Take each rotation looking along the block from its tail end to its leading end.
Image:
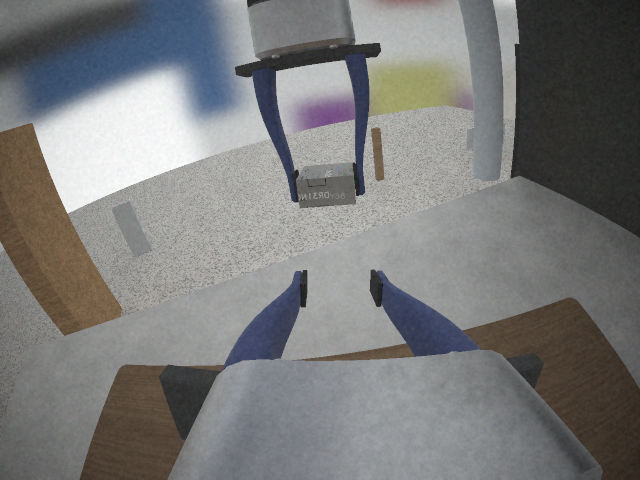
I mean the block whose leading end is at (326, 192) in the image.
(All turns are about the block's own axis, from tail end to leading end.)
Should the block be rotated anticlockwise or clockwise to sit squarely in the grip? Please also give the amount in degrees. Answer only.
2.2° clockwise
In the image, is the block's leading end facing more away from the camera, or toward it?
toward
